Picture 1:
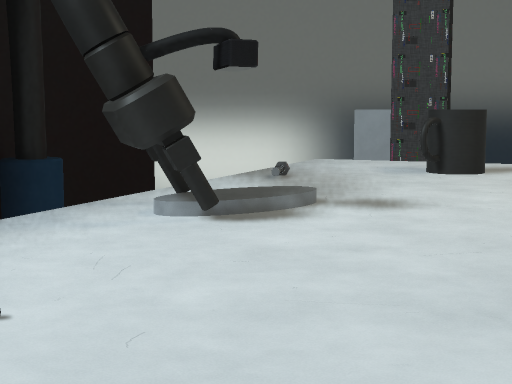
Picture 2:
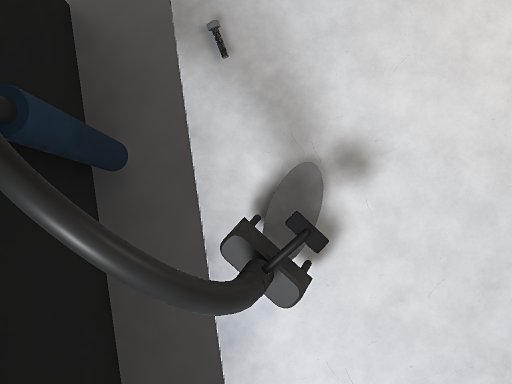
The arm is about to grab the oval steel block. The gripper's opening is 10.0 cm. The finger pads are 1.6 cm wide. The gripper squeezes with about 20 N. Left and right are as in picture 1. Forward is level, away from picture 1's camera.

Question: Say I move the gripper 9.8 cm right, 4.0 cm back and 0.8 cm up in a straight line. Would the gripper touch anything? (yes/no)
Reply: yes
